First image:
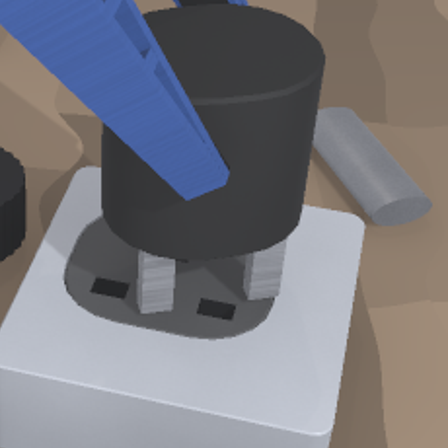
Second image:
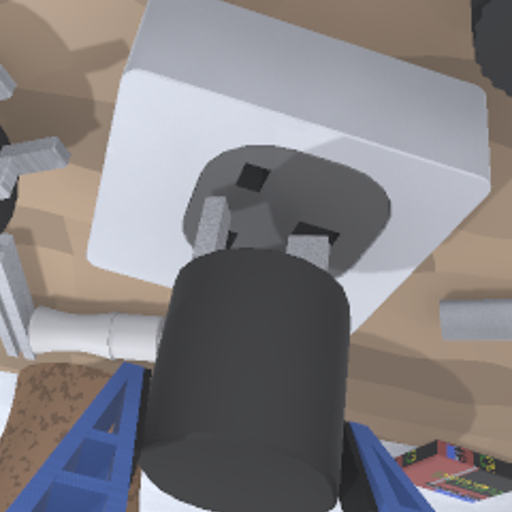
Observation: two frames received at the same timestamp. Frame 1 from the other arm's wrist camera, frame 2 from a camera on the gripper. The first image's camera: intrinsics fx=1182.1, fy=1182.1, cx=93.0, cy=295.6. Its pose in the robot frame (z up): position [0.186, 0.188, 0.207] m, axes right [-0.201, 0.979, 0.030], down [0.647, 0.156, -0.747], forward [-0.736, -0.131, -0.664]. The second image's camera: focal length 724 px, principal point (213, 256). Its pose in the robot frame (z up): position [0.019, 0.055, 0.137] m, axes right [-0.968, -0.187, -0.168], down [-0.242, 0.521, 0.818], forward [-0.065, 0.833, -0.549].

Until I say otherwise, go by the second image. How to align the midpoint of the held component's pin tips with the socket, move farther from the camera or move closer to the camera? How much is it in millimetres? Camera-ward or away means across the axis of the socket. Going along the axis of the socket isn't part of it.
4.6 mm closer

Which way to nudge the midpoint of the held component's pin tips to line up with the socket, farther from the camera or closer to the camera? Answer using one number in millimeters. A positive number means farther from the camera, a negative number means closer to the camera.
-4.6

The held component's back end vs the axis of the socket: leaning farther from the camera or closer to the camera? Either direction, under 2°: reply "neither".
neither

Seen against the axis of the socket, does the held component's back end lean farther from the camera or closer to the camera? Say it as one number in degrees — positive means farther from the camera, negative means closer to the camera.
-1

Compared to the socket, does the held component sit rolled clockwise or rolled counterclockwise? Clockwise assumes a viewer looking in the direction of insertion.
Counterclockwise

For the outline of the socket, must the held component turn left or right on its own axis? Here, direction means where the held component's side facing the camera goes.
Right

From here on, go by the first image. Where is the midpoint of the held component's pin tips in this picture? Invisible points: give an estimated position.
(195, 270)

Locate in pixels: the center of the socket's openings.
(172, 269)

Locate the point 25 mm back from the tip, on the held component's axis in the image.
(203, 171)

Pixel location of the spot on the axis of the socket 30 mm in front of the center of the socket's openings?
(184, 149)

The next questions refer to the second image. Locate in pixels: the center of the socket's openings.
(281, 223)

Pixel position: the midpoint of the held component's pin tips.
(273, 239)

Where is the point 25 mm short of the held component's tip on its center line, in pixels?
(257, 344)

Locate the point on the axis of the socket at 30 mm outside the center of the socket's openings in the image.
(261, 355)

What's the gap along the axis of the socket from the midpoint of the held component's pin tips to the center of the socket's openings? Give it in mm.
1.0 mm

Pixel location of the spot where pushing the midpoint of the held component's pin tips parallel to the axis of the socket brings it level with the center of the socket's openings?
(273, 236)

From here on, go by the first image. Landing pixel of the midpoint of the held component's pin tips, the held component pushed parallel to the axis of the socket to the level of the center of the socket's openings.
(195, 273)
